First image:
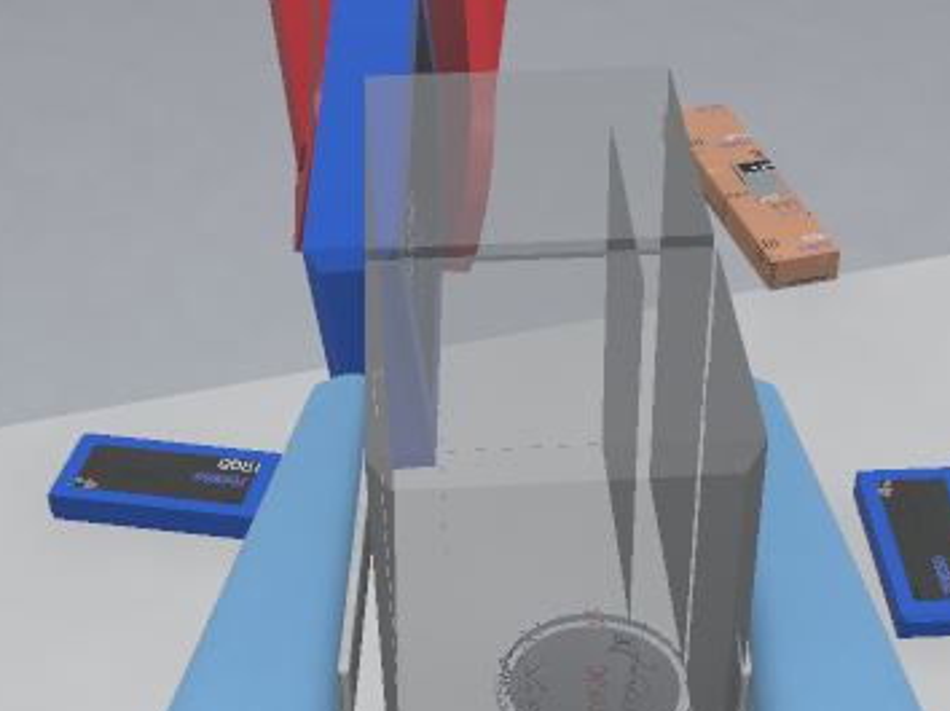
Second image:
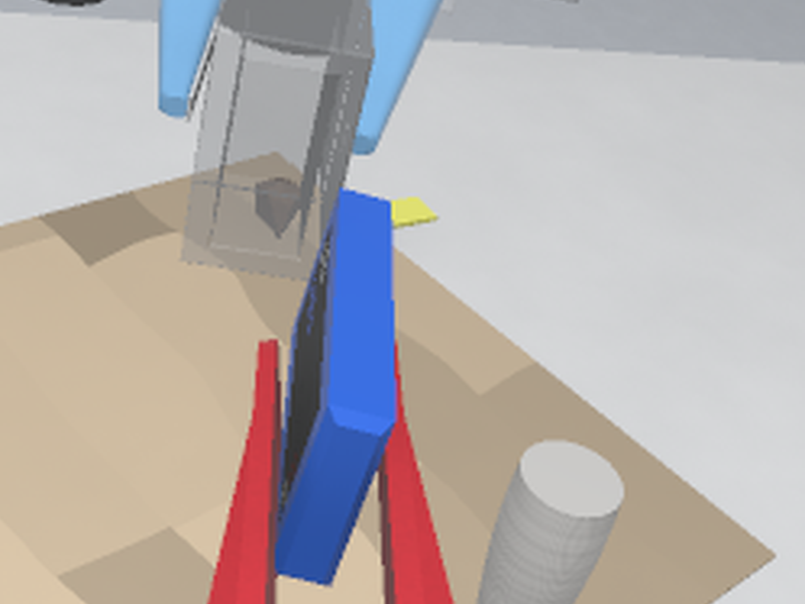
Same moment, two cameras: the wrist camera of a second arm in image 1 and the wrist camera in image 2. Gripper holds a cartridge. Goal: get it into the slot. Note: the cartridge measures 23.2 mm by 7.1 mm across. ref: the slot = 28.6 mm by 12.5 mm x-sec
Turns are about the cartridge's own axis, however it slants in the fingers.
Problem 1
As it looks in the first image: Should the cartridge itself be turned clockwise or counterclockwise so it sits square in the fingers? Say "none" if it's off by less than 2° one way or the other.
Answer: clockwise
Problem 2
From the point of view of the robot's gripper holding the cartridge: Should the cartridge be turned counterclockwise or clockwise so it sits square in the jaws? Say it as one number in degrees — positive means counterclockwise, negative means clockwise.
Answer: 17
